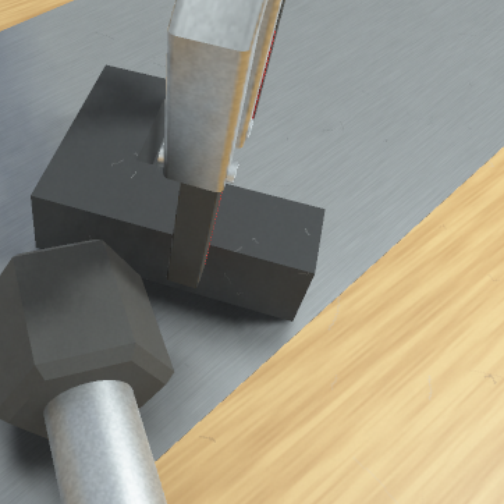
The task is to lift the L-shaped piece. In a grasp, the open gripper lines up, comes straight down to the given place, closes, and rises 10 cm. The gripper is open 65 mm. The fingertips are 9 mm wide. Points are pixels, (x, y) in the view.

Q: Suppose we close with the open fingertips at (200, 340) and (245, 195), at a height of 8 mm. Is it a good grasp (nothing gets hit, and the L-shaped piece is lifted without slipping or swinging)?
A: Yes.
